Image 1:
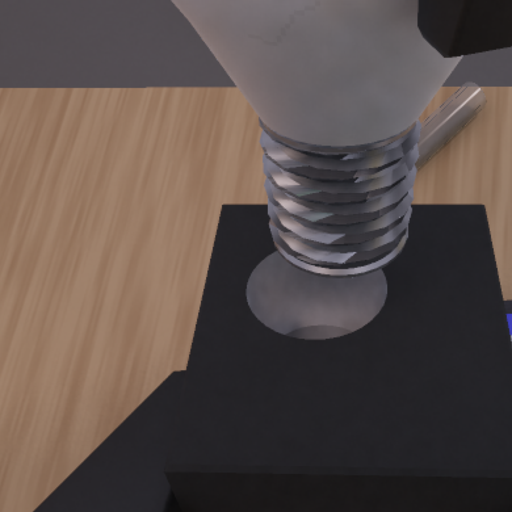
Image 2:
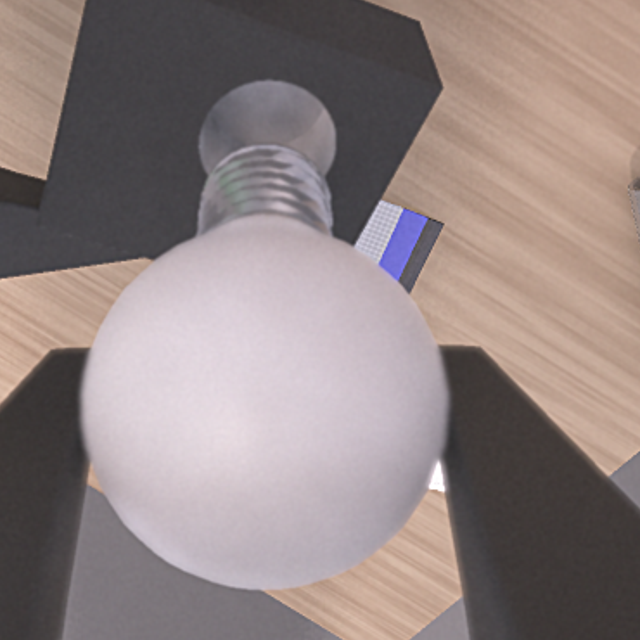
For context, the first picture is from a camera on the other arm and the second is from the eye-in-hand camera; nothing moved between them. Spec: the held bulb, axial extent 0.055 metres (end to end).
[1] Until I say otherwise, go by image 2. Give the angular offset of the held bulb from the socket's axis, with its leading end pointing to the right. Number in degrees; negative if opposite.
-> 1

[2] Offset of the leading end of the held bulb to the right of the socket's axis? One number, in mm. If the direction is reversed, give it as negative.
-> -0.4
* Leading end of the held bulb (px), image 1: [339, 234]
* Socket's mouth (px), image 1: [316, 287]
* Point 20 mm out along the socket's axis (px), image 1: [310, 146]
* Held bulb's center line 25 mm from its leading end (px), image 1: [339, 10]
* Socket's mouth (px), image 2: [267, 146]
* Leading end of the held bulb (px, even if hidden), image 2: [265, 198]
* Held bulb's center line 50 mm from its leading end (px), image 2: [260, 504]
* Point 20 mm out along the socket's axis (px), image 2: [268, 230]
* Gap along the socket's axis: 7.9 mm
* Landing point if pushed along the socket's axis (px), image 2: [264, 167]
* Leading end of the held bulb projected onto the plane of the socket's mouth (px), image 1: [340, 282]
